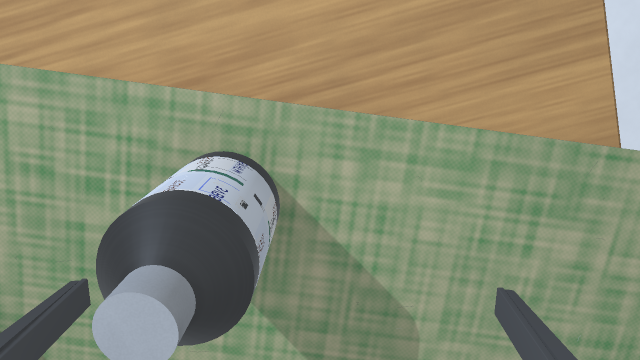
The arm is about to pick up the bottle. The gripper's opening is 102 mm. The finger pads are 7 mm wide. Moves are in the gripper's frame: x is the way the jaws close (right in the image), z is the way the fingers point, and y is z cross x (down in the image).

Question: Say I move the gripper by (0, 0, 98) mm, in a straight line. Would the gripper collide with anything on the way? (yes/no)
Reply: yes

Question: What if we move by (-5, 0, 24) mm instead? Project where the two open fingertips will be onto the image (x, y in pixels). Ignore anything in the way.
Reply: (112, 253) and (453, 260)

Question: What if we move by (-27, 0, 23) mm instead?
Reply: (38, 252) and (377, 259)

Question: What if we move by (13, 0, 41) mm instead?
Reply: (188, 234) and (496, 239)
